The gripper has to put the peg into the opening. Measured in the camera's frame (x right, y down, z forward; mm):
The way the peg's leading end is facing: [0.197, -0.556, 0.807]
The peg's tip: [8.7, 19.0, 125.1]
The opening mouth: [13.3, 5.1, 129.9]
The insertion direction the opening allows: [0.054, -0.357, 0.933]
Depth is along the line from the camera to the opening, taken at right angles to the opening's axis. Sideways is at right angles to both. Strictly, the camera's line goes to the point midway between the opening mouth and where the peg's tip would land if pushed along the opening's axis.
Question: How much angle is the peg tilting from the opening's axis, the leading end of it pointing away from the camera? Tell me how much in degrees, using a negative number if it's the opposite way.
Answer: -13
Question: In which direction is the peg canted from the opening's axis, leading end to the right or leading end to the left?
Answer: Right
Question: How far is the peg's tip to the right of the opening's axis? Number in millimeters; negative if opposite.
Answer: -5
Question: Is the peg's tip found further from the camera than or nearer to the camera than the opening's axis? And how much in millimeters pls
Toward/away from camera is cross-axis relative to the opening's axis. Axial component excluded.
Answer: 11 mm further
